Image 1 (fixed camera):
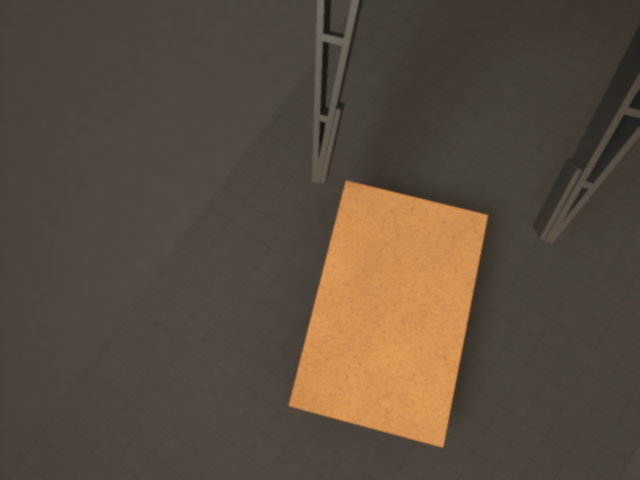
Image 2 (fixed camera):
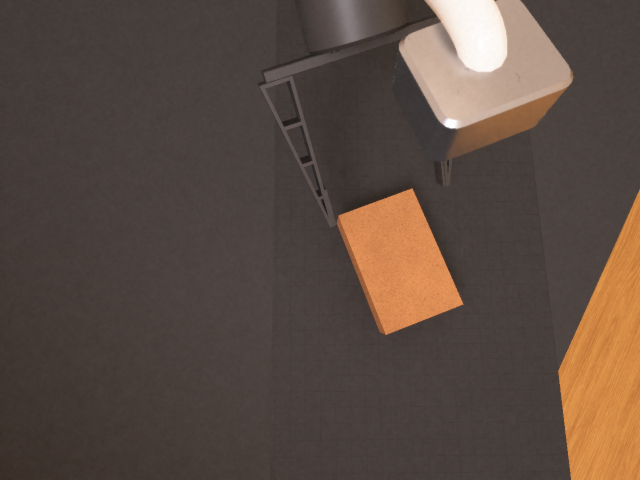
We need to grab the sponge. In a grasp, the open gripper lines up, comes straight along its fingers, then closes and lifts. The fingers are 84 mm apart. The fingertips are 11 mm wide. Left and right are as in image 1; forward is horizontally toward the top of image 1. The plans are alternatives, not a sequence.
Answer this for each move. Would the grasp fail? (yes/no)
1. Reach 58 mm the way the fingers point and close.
no
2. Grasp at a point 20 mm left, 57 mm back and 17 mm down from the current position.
yes
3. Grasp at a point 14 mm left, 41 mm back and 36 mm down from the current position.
no
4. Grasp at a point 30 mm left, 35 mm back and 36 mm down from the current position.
yes
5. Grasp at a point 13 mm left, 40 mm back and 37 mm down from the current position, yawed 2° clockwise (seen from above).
no
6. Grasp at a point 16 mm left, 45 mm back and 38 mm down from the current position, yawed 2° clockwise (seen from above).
no
